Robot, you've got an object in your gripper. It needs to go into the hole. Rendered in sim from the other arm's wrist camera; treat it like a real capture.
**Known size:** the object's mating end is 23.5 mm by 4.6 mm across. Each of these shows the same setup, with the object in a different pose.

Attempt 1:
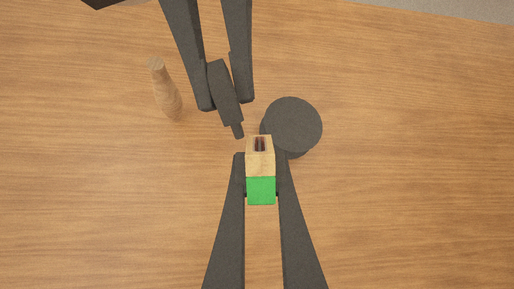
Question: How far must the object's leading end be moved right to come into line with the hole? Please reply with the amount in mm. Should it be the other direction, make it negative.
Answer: 10.7
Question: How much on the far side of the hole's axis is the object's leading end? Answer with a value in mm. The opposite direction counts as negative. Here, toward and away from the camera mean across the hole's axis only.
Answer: 1.0
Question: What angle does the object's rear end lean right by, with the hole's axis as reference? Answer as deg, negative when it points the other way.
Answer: -14
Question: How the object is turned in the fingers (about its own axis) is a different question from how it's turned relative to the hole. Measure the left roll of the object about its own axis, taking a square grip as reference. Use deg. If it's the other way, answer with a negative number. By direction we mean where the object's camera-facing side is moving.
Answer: -13
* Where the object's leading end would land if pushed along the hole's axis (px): [238, 143]
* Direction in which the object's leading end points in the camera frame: [0.25, 0.78, 0.57]

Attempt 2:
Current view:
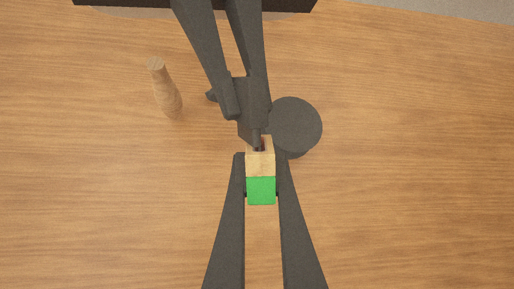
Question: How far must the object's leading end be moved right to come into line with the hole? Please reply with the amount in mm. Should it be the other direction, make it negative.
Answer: 5.5
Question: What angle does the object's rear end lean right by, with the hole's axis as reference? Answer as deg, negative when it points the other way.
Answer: 0
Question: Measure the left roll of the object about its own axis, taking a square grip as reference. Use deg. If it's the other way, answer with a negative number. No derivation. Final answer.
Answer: 0
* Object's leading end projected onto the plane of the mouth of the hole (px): [248, 143]
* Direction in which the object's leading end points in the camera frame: [0.03, 0.95, 0.32]
